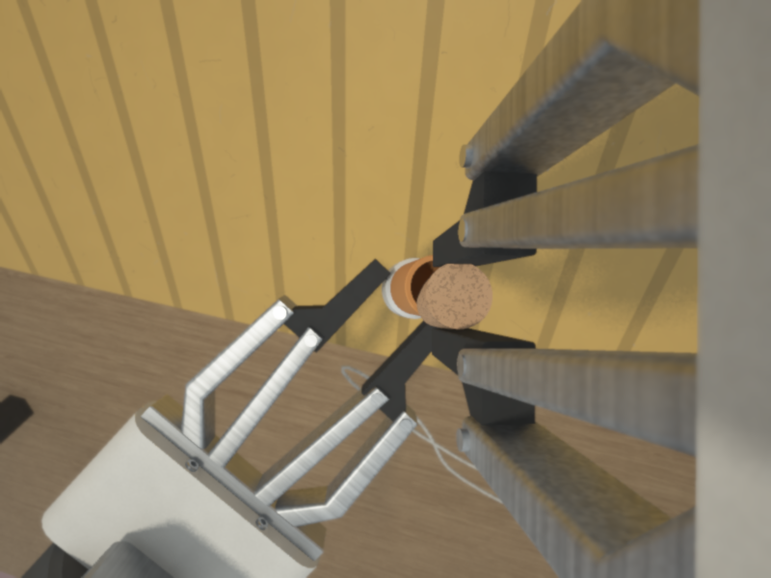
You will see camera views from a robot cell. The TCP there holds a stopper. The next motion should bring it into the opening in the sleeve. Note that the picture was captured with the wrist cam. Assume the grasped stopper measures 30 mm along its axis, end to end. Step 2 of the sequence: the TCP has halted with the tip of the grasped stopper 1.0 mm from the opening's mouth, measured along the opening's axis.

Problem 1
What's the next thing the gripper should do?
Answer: Tilt the stopper's back end 4.5° to the right and 5.8° toward the bottom of the picture, pivoting on its tip. Move the stopper 5.7 mm toward the top of the picture. Then slide it straight in.

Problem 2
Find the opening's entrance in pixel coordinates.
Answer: (436, 286)

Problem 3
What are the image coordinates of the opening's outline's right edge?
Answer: (462, 286)

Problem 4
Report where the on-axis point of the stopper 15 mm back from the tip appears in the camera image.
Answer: (447, 300)

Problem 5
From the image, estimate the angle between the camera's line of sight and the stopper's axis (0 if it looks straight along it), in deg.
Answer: 11.2

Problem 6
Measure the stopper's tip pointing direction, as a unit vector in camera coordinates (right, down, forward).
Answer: [-0.07, 0.10, 0.99]

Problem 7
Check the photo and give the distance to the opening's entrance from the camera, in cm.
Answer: 14.9 cm

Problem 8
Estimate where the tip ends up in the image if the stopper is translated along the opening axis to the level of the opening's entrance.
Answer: (437, 304)

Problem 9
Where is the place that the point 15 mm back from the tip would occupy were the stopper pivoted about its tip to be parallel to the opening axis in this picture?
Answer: (452, 305)
